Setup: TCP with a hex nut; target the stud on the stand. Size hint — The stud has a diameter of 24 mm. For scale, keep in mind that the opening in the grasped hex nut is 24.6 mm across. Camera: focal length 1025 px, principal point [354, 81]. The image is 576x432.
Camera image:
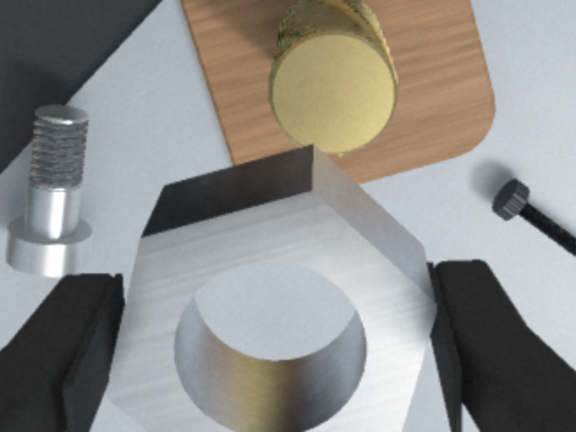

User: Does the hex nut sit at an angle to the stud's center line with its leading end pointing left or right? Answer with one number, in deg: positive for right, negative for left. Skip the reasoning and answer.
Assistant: 0

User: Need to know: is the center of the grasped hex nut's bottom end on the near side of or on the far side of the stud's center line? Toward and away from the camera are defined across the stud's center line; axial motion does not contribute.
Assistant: far side

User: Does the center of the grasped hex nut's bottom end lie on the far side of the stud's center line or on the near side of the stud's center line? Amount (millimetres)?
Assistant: 19 mm to the far side

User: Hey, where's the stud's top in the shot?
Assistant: [333, 94]

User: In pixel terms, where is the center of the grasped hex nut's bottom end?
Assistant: [277, 283]

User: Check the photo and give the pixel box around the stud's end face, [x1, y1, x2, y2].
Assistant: [273, 35, 393, 152]

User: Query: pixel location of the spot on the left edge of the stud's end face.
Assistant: [272, 92]

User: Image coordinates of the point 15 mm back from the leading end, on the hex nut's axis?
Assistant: [272, 331]

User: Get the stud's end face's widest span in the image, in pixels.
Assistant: 121

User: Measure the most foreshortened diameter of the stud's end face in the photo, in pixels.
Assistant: 117

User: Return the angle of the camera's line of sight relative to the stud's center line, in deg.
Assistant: 14

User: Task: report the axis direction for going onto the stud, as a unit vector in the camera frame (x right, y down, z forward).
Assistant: [-0.04, -0.23, 0.97]

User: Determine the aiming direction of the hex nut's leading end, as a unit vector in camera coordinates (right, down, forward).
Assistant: [-0.03, -0.23, 0.97]

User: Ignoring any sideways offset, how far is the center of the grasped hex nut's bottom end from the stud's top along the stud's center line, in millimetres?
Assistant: Hard to tell from nearly end-on: probably 22 to 41 mm. A side view would settle it.

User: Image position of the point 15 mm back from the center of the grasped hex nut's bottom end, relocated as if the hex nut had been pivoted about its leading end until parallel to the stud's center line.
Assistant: [273, 331]

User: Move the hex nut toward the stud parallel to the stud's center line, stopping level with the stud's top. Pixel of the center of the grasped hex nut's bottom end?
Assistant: [285, 196]
